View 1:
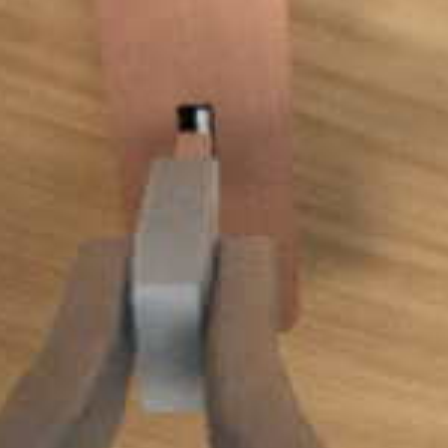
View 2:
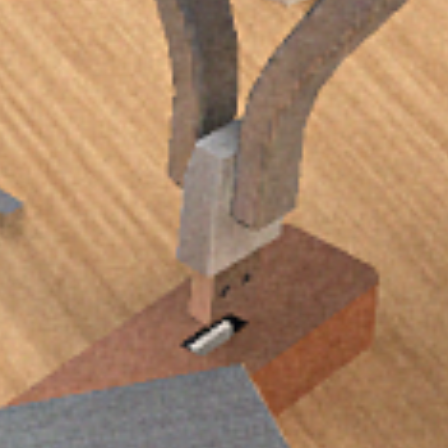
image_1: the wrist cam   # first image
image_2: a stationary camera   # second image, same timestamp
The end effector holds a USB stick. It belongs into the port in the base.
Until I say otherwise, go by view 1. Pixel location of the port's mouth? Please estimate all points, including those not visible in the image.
[197, 145]

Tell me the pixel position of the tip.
[196, 172]

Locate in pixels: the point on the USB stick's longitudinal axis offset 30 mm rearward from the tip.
[174, 320]

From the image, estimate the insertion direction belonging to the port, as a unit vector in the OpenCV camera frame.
[-0.03, -0.39, 0.92]

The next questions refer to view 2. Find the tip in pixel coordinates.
[222, 306]

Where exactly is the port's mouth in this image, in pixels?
[214, 333]

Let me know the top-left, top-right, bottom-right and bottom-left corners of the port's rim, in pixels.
[179, 344], [226, 310], [249, 323], [202, 357]

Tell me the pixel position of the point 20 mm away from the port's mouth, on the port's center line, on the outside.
[220, 235]

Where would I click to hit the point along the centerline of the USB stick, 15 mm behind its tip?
[230, 232]

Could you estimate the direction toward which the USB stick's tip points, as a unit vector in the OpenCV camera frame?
[-0.13, 0.80, 0.58]

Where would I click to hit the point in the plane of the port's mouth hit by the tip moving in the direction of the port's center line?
[221, 329]

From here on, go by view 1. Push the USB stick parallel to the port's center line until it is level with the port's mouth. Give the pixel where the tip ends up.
[198, 156]

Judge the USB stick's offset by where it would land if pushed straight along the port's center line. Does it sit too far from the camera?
Yes.

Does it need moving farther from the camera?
No.

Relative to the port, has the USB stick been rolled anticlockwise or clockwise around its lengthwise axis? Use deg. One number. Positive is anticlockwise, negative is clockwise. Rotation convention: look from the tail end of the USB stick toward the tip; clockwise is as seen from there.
-3

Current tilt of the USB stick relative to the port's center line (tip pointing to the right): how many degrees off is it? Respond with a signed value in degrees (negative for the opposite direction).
1

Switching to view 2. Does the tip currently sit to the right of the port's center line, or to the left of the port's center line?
Right

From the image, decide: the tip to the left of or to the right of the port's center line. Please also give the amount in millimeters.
Right, 1.0 mm
